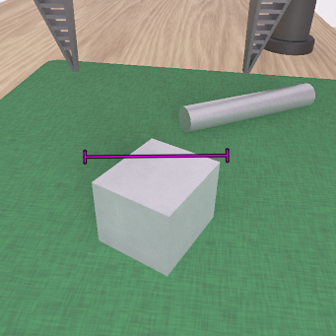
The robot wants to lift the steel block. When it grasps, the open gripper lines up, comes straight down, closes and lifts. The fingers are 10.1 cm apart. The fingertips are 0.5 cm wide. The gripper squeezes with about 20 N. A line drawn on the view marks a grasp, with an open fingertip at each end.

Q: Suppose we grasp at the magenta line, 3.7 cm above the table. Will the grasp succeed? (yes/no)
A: no
